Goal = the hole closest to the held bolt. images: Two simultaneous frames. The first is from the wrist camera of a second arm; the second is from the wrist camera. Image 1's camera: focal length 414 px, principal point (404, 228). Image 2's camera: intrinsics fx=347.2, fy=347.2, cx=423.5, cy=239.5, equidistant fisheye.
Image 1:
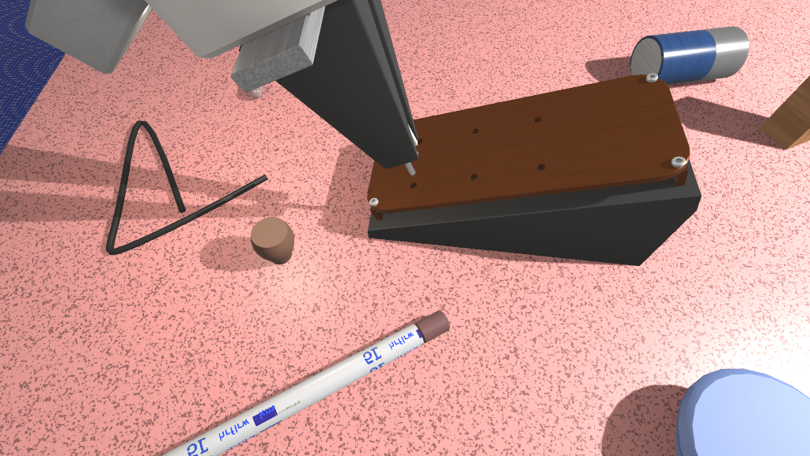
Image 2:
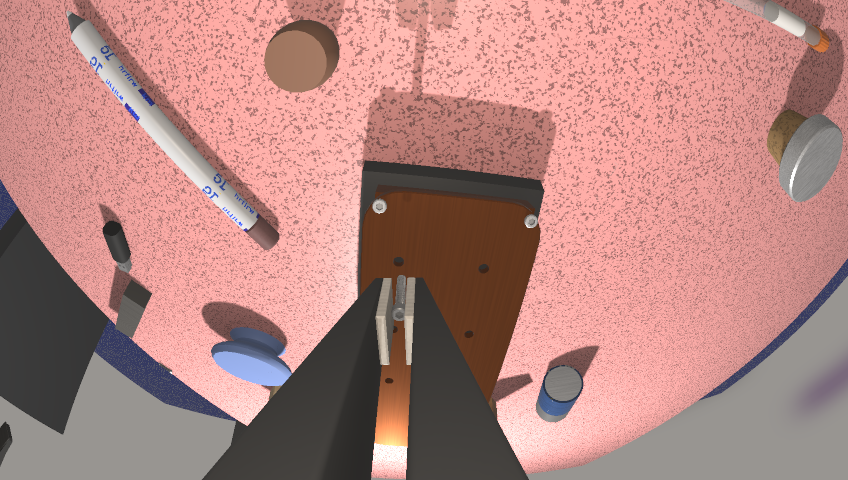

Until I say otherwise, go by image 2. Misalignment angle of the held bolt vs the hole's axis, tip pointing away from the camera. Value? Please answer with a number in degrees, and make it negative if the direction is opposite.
0
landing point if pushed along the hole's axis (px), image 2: (402, 267)
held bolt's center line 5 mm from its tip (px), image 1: (409, 166)
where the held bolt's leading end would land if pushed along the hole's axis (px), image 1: (417, 182)
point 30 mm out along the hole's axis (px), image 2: (394, 312)
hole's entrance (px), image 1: (413, 185)
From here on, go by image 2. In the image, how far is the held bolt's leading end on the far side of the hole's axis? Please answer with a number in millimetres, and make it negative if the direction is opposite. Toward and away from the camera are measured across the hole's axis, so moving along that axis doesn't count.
2.3
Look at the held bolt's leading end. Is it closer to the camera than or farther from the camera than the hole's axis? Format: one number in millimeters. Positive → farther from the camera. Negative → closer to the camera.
2.3
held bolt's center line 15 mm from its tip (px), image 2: (400, 304)
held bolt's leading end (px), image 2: (401, 278)
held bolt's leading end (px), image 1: (412, 173)
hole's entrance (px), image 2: (398, 261)
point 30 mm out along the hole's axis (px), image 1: (390, 143)
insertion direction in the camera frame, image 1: [0.35, 0.54, 0.76]
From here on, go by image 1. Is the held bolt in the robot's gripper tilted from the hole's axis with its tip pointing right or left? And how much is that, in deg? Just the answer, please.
0 degrees
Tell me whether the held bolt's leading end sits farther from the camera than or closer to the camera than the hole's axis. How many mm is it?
0.3 mm farther
